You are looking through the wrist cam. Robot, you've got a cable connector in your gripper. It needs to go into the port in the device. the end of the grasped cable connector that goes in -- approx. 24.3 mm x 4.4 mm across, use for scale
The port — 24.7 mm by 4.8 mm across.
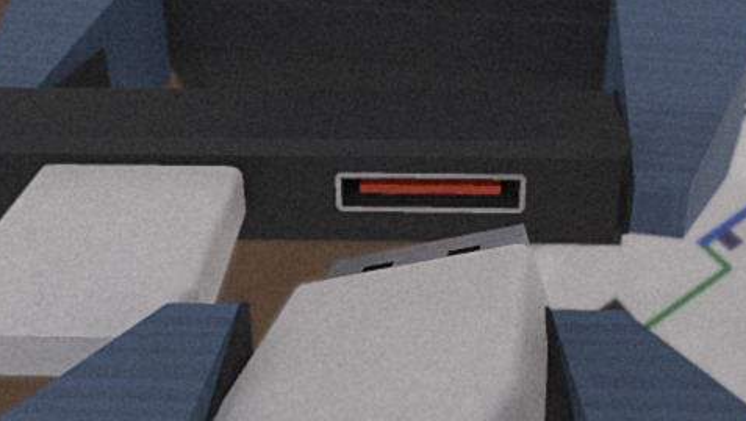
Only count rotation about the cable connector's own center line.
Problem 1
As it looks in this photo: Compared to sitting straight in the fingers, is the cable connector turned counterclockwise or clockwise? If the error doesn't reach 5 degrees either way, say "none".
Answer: Counterclockwise

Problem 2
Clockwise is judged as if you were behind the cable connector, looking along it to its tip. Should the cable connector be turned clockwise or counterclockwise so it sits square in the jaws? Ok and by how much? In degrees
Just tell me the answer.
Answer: 18 degrees clockwise

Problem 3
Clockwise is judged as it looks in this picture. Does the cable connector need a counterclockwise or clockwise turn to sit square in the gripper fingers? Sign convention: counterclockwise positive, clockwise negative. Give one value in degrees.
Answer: -18
